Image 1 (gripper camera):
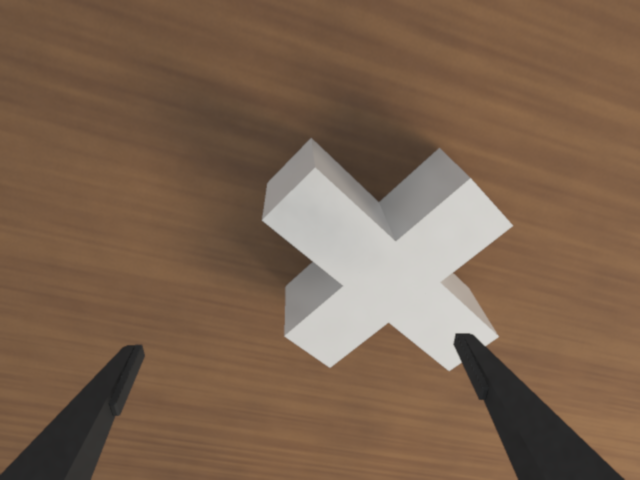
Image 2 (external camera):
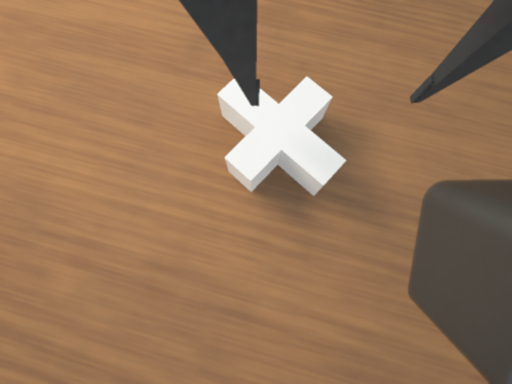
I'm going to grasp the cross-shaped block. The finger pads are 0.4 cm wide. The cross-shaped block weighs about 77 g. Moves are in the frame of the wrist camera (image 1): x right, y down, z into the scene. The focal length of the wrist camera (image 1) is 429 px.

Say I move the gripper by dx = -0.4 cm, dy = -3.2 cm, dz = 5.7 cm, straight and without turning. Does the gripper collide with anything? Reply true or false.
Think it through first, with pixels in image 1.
Path of the gripper's tip: [301, 343] to [298, 230]
Height above the table: 5.0 cm to -1.6 cm
After 2.2 cm, a finger hits the cross-shaped block at [435, 295].
Answer: true

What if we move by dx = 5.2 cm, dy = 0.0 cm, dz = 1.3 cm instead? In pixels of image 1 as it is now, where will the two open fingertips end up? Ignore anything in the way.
[338, 337] and [610, 328]

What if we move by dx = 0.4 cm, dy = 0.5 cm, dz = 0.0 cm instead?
[159, 368] and [467, 356]

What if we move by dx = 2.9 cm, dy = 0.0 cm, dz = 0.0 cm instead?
[256, 349] and [561, 338]

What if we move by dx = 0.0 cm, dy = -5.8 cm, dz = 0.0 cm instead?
[144, 129] and [453, 125]
